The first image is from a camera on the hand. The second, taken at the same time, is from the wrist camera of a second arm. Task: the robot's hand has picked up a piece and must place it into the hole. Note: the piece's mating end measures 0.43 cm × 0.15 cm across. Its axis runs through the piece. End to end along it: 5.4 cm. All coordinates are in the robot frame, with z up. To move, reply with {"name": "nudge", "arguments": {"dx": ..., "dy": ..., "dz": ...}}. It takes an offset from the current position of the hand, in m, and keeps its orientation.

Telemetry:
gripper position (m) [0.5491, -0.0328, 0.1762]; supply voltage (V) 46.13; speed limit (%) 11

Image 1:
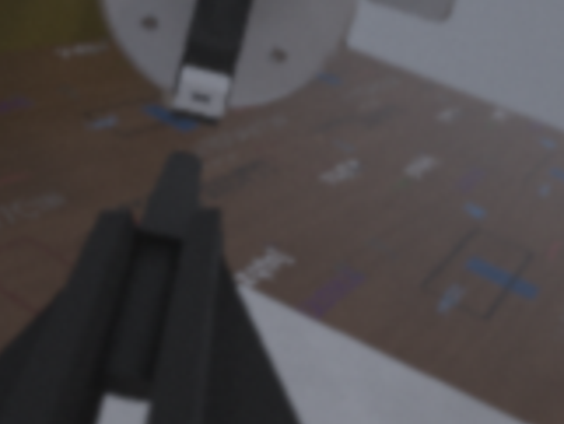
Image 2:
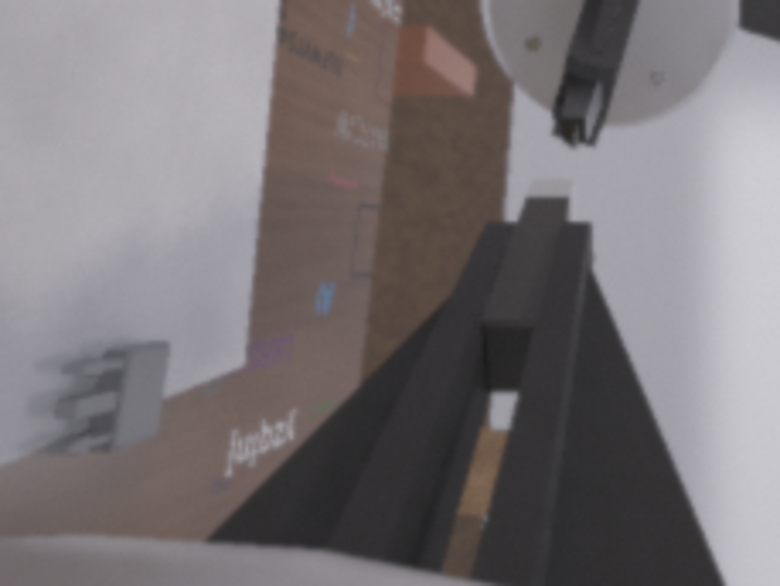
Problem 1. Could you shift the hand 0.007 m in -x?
{"name": "nudge", "arguments": {"dx": -0.0070, "dy": 0.0000, "dz": 0.0000}}
